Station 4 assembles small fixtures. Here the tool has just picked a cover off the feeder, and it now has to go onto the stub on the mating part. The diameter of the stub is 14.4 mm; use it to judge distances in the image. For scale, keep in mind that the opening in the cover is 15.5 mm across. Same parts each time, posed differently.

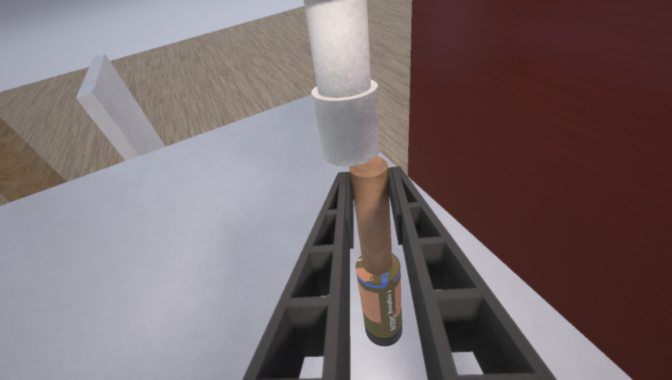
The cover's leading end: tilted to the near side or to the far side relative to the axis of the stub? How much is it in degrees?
near side, 1°
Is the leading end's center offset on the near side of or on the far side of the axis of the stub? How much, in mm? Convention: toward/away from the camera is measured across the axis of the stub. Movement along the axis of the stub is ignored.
far side, 2.5 mm
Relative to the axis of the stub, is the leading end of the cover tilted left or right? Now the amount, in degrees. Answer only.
left, 1°
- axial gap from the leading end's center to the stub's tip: 3.8 mm

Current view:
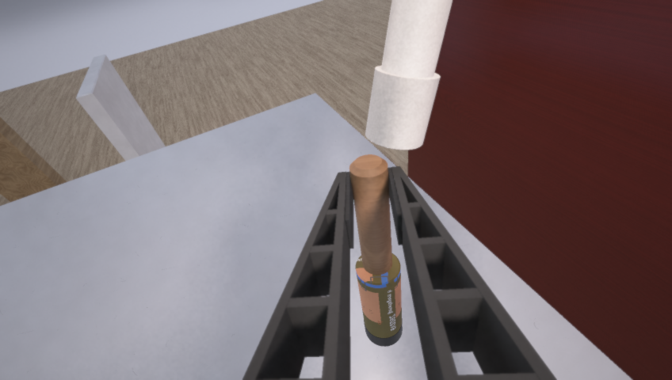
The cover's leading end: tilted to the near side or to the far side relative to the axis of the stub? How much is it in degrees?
near side, 6°
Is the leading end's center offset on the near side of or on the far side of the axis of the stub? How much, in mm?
far side, 6.9 mm
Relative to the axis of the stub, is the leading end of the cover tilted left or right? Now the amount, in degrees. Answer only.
left, 13°
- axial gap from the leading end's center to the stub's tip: 5.1 mm

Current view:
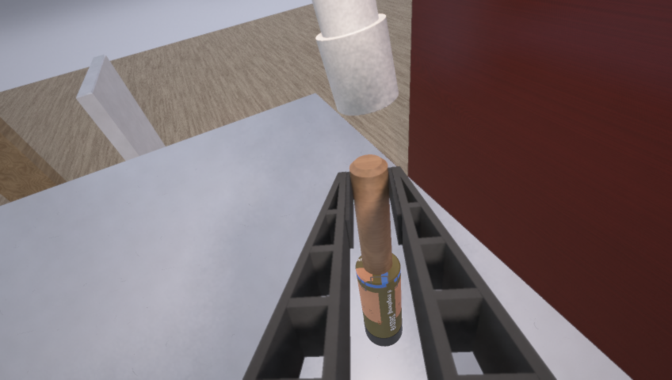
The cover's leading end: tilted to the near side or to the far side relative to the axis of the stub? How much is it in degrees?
far side, 2°
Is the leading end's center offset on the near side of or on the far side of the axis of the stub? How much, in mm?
far side, 5.8 mm
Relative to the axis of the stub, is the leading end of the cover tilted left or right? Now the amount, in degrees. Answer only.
right, 8°
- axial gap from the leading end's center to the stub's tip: 20.9 mm

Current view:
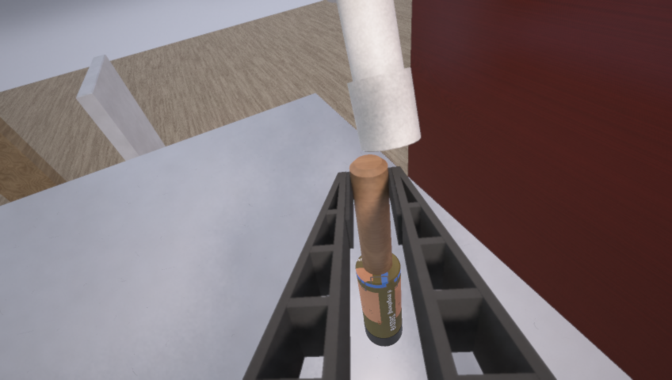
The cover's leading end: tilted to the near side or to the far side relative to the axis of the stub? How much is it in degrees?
near side, 18°
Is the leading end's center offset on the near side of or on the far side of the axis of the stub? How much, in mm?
far side, 2.3 mm
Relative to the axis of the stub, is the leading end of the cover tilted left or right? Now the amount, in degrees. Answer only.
right, 7°
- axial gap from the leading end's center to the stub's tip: 5.6 mm

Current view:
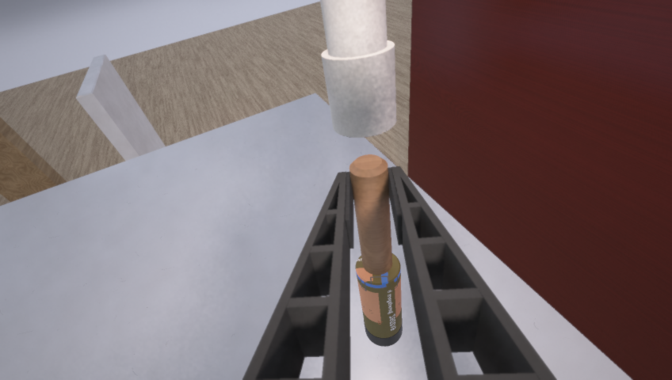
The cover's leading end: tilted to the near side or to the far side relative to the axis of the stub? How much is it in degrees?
0°
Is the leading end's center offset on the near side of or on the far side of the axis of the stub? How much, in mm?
0.0 mm
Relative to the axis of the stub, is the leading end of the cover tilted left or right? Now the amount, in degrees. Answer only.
0°
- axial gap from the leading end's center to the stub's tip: 15.5 mm

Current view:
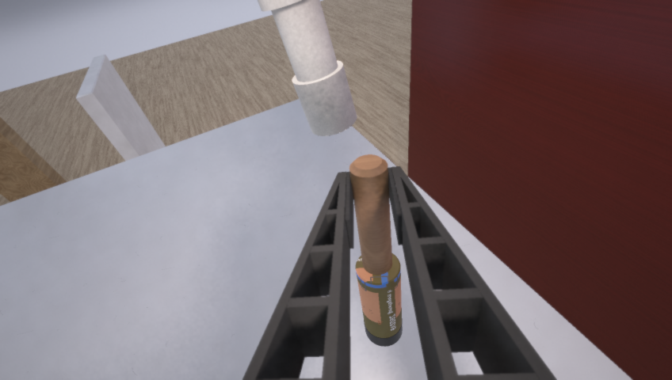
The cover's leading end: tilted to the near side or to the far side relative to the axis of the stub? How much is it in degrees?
far side, 3°
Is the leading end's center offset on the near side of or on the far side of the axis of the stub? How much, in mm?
far side, 31.3 mm
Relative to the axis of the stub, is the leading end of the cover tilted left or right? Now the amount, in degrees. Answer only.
right, 8°
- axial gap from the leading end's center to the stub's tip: 3.1 mm

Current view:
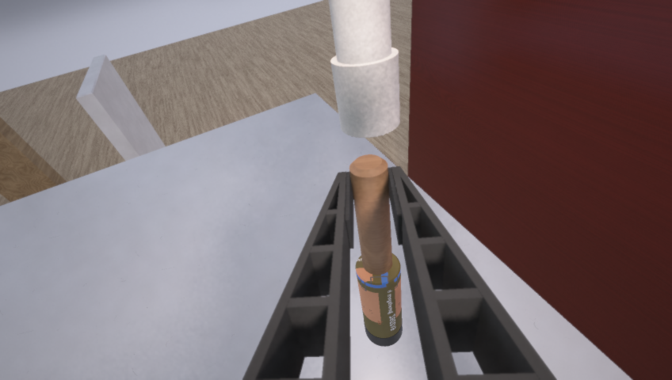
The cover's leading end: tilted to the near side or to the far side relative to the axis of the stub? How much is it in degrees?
0°
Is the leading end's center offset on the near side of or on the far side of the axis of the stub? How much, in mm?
far side, 6.8 mm
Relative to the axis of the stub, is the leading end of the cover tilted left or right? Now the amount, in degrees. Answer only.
0°
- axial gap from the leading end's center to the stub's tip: 11.7 mm

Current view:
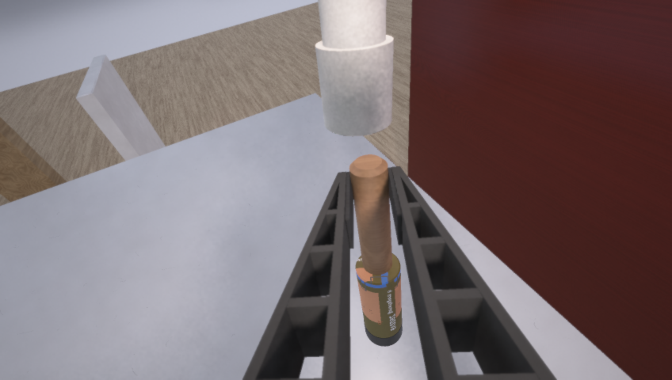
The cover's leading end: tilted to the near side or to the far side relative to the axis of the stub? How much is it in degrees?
near side, 1°
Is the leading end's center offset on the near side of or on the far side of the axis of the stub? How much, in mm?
near side, 4.9 mm
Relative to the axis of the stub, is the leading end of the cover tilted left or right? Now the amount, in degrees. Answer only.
left, 3°
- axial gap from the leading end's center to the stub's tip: 18.5 mm
